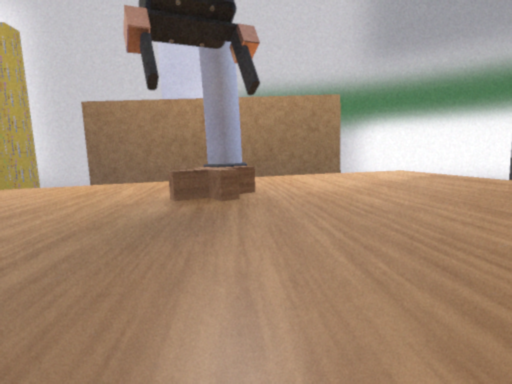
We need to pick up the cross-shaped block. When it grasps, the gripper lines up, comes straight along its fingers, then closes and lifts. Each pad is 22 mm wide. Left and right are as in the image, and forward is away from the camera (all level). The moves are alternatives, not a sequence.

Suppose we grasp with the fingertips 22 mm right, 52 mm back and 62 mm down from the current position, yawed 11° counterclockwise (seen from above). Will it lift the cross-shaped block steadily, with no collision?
No.

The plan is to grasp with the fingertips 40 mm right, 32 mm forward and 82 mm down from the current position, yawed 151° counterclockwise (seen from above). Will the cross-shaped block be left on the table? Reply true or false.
true

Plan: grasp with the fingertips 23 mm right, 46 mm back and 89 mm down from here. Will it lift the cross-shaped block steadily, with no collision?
Yes

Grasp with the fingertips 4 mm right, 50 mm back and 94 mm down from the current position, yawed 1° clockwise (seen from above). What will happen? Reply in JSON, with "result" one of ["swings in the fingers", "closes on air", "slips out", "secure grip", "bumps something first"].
{"result": "secure grip"}

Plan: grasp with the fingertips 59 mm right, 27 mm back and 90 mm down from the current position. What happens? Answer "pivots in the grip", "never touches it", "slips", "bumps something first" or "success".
bumps something first

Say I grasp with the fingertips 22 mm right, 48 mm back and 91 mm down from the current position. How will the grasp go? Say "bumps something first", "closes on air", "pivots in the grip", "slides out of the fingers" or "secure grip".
secure grip

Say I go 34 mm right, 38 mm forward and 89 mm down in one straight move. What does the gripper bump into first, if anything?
The cross-shaped block

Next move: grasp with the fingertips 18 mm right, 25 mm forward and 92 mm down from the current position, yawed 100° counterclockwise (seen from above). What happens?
It's held firmly, and lifts cleanly.

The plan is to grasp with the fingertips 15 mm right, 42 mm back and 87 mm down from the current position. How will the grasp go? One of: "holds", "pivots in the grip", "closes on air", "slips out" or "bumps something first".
holds

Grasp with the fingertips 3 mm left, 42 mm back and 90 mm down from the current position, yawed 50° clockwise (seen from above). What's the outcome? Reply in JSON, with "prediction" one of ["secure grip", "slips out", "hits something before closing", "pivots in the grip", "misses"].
{"prediction": "secure grip"}
